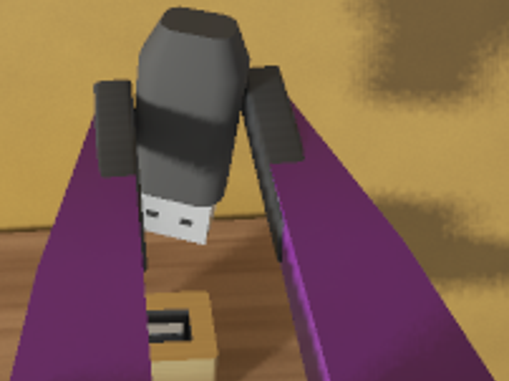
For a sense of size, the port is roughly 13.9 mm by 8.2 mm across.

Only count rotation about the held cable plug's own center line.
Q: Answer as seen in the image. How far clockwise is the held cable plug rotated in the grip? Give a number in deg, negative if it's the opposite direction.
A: 18

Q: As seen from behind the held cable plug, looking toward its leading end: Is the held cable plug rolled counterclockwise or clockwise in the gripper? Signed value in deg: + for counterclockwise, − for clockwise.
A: -18

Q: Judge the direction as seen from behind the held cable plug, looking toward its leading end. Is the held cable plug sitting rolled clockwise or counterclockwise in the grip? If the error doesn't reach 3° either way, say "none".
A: Clockwise
